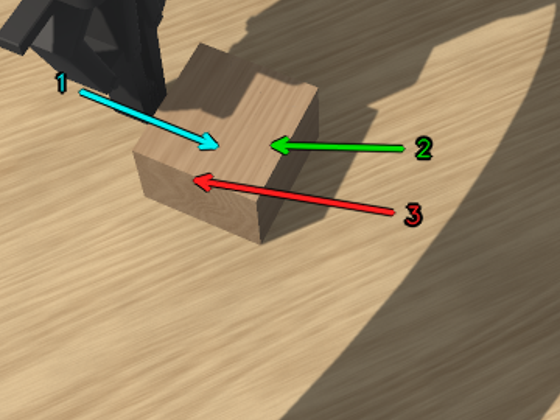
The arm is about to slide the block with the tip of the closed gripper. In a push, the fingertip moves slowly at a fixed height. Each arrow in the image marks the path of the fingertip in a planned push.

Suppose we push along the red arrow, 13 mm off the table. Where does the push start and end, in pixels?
From (392, 212) to (196, 180)

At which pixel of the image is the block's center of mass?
(230, 142)

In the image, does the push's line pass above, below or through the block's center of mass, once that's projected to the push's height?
Below it

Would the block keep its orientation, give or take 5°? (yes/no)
no
